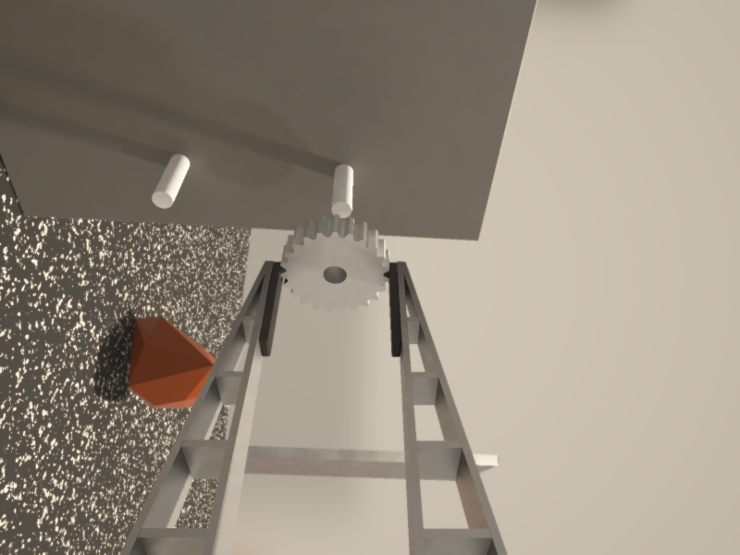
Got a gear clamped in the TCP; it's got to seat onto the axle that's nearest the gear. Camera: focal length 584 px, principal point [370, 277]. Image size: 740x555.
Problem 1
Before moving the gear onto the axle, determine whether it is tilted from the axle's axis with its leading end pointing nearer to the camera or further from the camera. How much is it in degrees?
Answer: nearer, 1.5°

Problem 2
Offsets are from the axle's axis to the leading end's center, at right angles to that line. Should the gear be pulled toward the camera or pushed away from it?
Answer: pulled

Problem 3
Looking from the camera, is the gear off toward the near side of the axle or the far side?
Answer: Far side
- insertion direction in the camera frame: [0.00, -0.66, 0.75]
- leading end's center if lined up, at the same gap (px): [339, 252]
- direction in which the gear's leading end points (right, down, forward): [0.02, -0.68, 0.73]
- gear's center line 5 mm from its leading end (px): [335, 268]

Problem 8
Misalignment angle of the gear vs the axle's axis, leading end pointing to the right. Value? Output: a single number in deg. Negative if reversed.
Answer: 1.0
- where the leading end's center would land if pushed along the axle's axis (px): [339, 214]

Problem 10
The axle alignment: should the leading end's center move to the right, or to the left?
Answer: right
